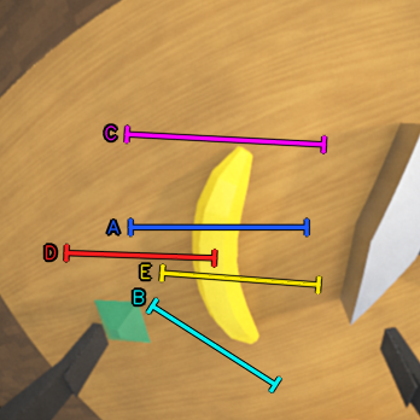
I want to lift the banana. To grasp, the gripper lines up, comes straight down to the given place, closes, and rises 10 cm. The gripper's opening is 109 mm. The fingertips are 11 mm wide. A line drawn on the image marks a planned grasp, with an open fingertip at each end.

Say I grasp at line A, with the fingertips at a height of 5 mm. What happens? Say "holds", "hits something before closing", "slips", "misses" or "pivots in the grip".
holds
